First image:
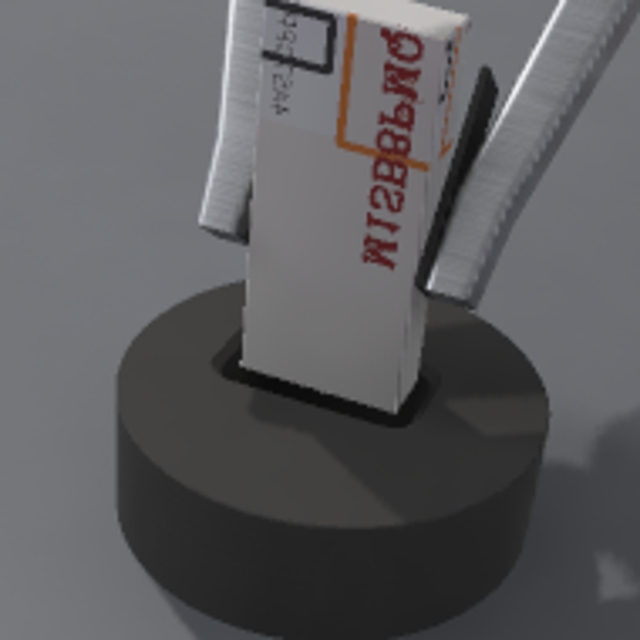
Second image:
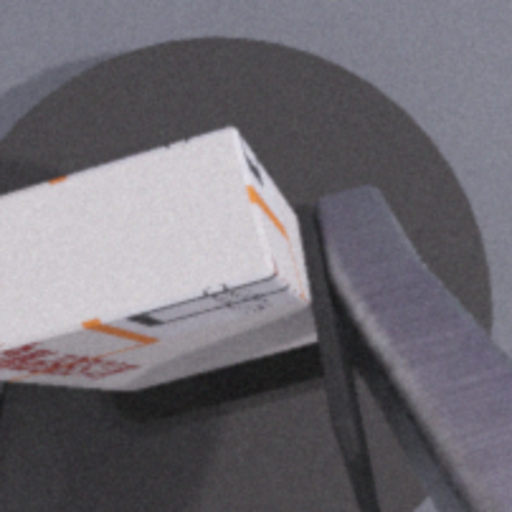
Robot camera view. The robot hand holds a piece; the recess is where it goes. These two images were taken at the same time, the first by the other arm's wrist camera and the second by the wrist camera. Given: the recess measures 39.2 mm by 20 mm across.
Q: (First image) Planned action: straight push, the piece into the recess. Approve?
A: Yes. It's lined up and straight, so guide it straight in.
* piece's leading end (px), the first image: (329, 374)
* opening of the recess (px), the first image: (328, 371)
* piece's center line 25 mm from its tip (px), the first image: (341, 264)
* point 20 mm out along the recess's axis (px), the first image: (336, 283)
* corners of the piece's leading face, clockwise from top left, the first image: (269, 337), (414, 381), (393, 413), (243, 367)
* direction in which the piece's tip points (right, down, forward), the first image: [-0.16, 0.83, 0.54]
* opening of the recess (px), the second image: (231, 328)
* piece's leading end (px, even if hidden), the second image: (222, 320)
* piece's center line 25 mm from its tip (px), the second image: (188, 305)
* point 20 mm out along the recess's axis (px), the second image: (206, 316)
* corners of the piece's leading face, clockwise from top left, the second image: (111, 309), (316, 252), (338, 332), (130, 388)
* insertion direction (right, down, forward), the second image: [0.19, 0.15, 0.97]
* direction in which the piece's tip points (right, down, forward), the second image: [0.20, 0.14, 0.97]
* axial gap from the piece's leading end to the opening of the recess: 0 mm
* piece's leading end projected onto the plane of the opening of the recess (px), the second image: (223, 321)
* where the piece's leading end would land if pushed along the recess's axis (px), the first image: (329, 375)
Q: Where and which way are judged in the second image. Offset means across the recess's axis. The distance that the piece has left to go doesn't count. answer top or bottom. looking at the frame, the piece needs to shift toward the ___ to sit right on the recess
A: bottom
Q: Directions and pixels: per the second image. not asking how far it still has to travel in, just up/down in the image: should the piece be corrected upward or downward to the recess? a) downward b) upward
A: a
